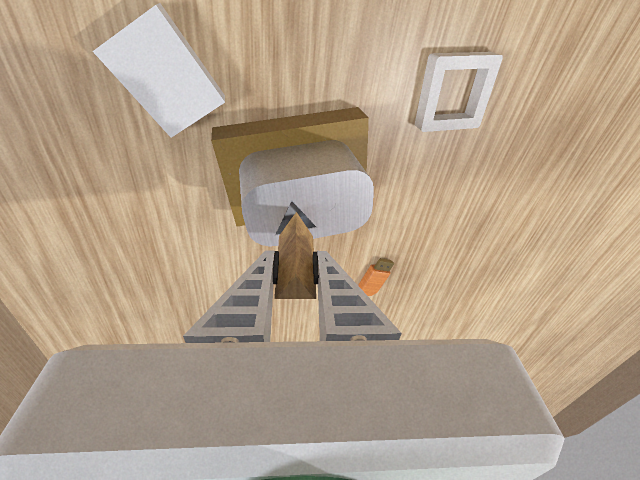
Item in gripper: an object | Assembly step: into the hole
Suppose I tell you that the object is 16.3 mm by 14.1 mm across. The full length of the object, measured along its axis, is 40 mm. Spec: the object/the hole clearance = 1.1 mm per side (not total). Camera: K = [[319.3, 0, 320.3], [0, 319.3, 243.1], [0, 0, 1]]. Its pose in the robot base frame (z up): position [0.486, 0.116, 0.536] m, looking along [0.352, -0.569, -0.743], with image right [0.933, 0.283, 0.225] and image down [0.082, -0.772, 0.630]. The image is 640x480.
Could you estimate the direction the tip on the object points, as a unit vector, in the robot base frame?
[0.16, 0.05, -0.98]
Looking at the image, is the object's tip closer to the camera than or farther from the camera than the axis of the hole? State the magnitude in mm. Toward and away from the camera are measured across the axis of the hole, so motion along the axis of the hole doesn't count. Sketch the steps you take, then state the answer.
Tip at (296, 227), hole at (294, 221)
Gap along the axis ≈ 2.9 mm
Pushed straight in, it lands at (295, 224)
Its miss has a component of 2.4 px farther from the camera
Scale that way ≈ 1.68 px/mm
Offset = 2.4 / 1.68 = 1.4 mm
So: Farther, 1.4 mm
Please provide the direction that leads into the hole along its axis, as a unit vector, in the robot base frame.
[0.00, 0.00, -1.00]
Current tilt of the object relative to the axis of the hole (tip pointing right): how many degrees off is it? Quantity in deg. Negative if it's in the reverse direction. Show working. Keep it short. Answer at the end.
Tip at (296, 227)
30 mm back along its center line: (295, 273)
If it were straight, that would be at (308, 272)
The difference has a component of 12.9 px left
At about 2.51 px/mm, that's 12.9 / 2.51 = 5.1 mm
Its tail end leans asin(5.1 / 30) = 10° that way, so its tip points right
So: 10
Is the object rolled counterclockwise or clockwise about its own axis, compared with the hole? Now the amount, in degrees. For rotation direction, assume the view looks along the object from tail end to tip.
Clockwise, 7 degrees
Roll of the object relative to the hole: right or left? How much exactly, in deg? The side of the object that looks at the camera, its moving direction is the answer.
Right, 7 degrees
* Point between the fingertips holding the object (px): (295, 254)
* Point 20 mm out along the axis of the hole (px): (302, 248)
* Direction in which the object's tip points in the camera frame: [-0.05, -0.65, 0.76]
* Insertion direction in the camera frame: [-0.22, -0.63, 0.74]
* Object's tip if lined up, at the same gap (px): (295, 225)
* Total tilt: 10 degrees
